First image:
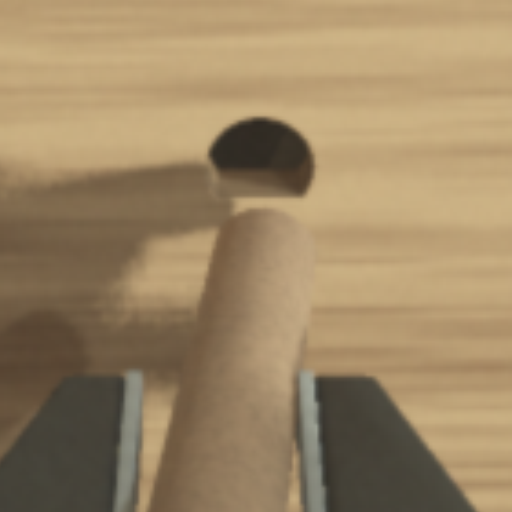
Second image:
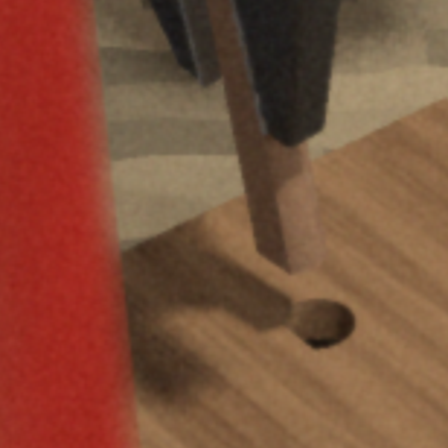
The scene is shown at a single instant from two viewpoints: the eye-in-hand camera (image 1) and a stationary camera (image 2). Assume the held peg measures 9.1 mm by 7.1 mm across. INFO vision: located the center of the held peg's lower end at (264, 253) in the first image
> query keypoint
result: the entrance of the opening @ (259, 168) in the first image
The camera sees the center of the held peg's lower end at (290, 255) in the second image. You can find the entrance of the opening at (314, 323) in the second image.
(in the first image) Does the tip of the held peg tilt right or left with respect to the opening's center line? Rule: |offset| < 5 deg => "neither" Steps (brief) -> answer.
Tip at (264, 253)
30 mm back along its center line: (226, 465)
If it were straight, that would be at (277, 460)
The difference has a component of 51.8 px left
At about 14.52 px/mm, that's 51.8 / 14.52 = 3.6 mm
Its back end leans asin(3.6 / 30) = 7° that way, so its tip points right
=> right
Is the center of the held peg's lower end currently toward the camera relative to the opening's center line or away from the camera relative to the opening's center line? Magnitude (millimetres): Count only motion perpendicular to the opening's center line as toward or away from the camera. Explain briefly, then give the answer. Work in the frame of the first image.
The first image: tip at (264, 253), opening at (259, 168)
The second image: tip at (290, 255), opening at (314, 323)
Let g be the gap along the axis, d the offset away from the first image's camera, and s the offset to the right in the first image
s ≈ 0.0 mm
In the first image it looks 7.5 mm out along the axis: 0.42 g + 0.91 d = 7.5
In the second image it looks 8.5 mm out along the axis: 0.78 g - 0.37 d - 0.5 s = 8.5
Solving: g = 12.1 mm, d = 2.6 mm
=> away, 2.6 mm
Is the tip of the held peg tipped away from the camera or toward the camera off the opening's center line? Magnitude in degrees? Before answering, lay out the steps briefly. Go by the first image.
Tip at (264, 253)
30 mm back along its center line: (226, 465)
If it were straight, that would be at (277, 460)
The difference has a component of 4.1 px away from the camera
At about 12.28 px/mm, that's 4.1 / 12.28 = 0.3 mm
Its back end leans asin(0.3 / 30) = 1° that way, so its tip points toward the camera
=> toward, 1 deg
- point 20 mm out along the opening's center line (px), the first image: (265, 269)
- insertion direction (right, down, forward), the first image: [0.00, -0.33, 0.94]
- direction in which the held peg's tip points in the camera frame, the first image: [0.12, -0.35, 0.93]
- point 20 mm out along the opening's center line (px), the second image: (302, 195)
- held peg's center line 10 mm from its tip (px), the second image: (277, 186)
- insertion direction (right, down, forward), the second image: [-0.04, 0.70, 0.71]
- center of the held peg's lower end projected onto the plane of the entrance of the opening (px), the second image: (298, 332)
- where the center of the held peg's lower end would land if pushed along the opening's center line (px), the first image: (261, 193)
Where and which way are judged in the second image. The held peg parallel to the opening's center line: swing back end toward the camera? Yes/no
yes
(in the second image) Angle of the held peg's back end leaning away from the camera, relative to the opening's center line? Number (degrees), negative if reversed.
5
